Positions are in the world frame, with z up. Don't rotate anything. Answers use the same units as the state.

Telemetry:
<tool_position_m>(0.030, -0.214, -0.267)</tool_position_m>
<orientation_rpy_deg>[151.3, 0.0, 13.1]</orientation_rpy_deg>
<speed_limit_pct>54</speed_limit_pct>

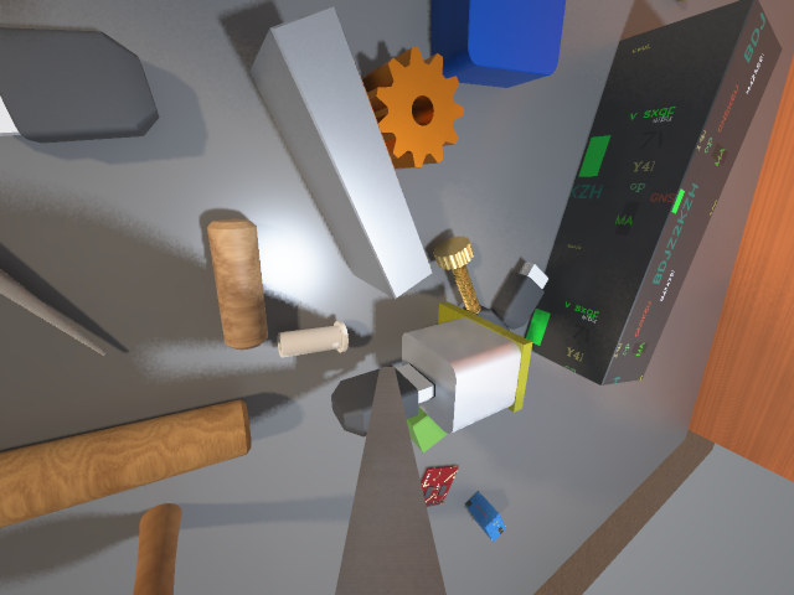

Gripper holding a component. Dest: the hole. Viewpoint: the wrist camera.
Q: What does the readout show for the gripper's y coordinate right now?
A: -0.214
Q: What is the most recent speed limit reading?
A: 54%
